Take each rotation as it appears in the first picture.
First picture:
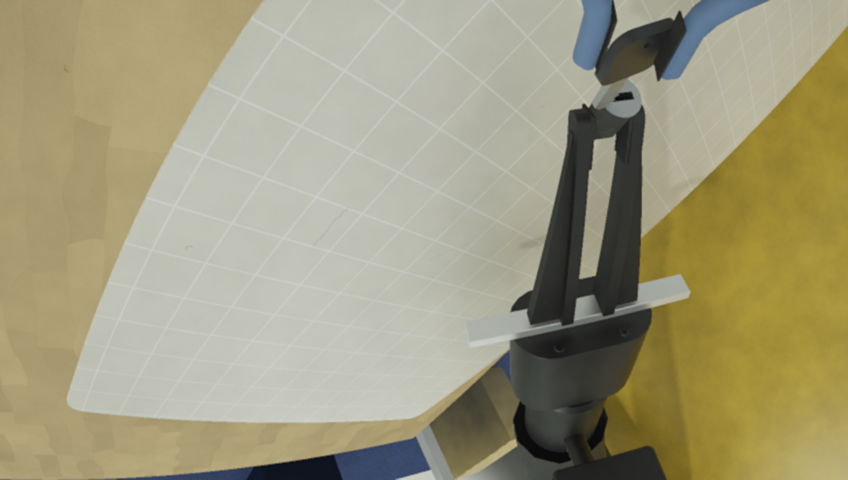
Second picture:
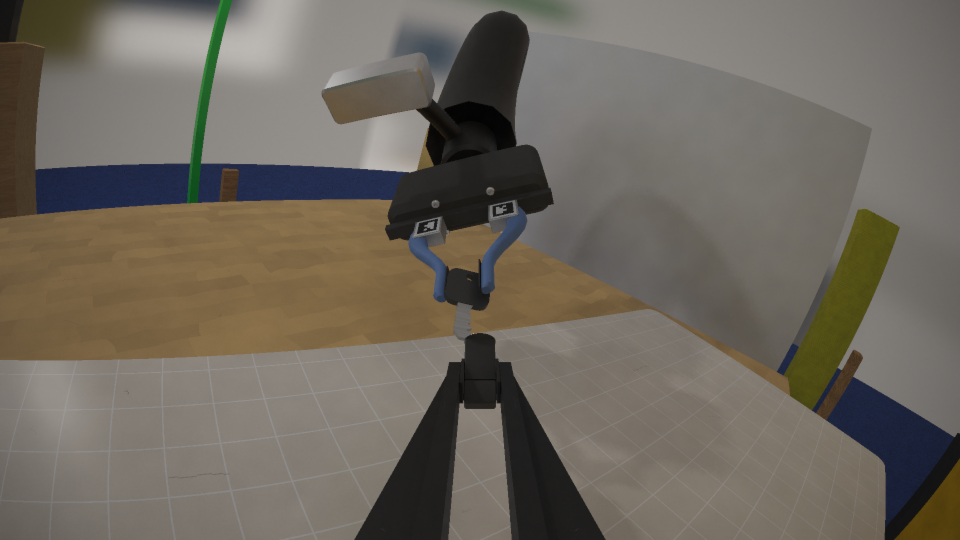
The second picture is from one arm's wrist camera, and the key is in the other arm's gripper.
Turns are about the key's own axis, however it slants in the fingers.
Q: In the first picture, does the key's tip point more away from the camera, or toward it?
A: away
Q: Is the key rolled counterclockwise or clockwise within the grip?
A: counterclockwise
